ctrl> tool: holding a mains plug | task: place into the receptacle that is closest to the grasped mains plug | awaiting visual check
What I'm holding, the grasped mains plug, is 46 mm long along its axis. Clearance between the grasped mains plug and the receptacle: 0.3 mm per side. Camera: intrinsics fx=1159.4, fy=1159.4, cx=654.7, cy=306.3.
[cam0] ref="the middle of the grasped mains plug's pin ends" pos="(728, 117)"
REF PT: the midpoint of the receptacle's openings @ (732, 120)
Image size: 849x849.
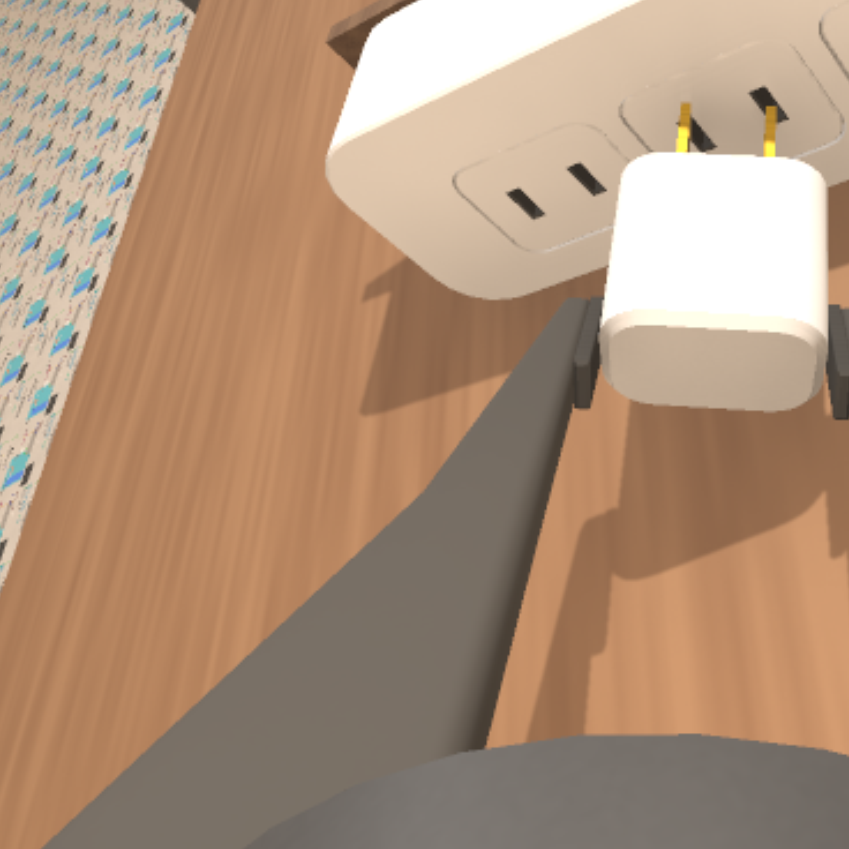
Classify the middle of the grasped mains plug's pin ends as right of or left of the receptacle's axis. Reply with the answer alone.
left
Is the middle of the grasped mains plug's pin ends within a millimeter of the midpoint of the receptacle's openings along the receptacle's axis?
yes
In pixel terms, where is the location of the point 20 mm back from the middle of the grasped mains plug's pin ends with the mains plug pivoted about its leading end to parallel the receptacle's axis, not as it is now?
(722, 217)
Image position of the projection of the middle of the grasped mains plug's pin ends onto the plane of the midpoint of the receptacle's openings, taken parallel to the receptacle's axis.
(728, 116)
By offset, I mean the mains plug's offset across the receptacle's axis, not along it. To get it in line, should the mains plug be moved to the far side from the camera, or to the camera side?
To the far side from the camera, 0.8 mm.
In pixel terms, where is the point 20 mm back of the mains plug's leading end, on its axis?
(721, 216)
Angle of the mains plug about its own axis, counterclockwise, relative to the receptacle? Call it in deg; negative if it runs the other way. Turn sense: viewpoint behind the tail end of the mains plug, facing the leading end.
-31.9
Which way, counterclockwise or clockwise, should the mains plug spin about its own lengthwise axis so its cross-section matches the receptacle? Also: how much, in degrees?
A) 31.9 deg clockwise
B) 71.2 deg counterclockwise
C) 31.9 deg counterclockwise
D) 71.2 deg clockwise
C
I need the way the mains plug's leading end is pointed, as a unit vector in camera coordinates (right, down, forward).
[0.08, -0.80, 0.60]
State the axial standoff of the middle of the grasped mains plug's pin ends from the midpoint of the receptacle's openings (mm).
0.2
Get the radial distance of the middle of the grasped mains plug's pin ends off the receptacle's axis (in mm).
1.0
